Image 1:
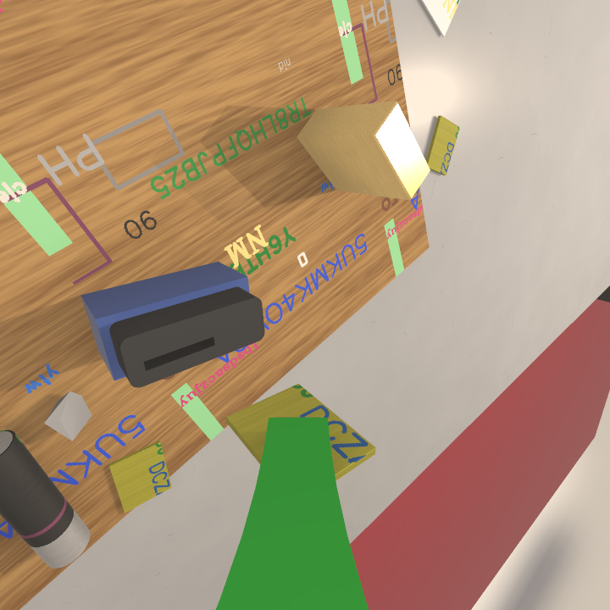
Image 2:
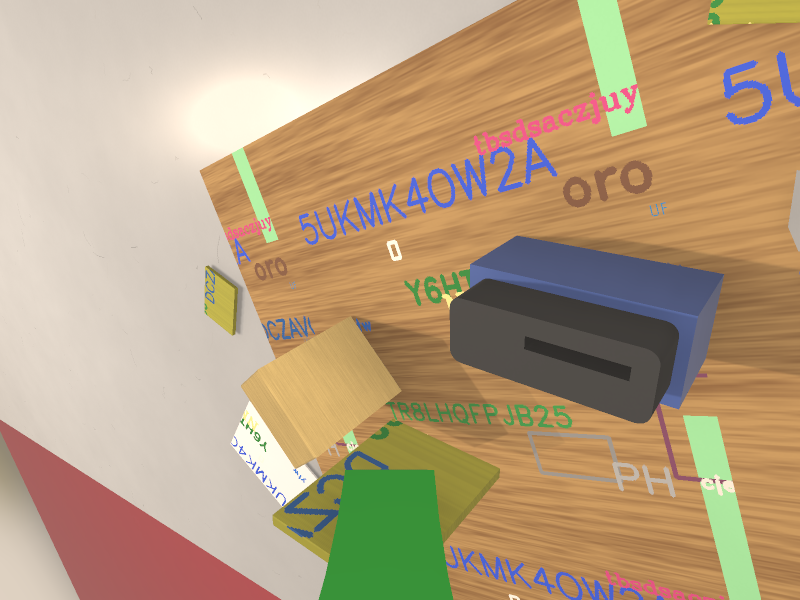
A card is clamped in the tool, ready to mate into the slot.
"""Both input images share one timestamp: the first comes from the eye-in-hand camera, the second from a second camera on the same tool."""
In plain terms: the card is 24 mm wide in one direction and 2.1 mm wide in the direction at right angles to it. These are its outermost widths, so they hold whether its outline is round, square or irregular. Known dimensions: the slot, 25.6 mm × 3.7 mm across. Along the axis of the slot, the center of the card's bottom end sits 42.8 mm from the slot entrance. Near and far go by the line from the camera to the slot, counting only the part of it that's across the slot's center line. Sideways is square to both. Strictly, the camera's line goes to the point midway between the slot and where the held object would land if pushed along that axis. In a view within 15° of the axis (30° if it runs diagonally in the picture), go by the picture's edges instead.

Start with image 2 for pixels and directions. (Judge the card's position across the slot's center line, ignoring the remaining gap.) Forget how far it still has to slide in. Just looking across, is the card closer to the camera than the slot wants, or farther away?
farther away
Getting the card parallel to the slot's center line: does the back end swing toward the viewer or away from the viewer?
Away
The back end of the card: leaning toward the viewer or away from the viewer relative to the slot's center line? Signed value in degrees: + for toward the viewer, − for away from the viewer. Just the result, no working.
2
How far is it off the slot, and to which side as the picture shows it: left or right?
6.8 mm to the left
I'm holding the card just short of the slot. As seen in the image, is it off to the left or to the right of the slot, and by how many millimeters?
To the left, 6.8 mm
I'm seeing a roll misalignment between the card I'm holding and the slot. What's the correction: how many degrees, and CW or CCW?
2° CCW
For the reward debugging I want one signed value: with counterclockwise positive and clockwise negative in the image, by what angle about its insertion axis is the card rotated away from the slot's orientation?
-2°
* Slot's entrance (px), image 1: (181, 353)
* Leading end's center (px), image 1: (264, 401)
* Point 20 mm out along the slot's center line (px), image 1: (204, 378)
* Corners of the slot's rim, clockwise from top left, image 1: (143, 361), (213, 336), (215, 345), (145, 370)
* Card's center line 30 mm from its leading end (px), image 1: (333, 470)
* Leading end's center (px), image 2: (443, 445)
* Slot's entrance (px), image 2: (574, 357)
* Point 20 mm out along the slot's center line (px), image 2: (537, 399)
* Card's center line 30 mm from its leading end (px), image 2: (335, 549)
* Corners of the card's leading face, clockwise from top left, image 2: (393, 417), (500, 467), (499, 477), (393, 426)
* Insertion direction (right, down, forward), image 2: [0.61, -0.36, 0.71]
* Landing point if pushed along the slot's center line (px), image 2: (541, 349)
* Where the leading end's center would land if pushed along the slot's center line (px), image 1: (202, 344)
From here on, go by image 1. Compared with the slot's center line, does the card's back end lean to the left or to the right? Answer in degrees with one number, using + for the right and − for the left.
-1
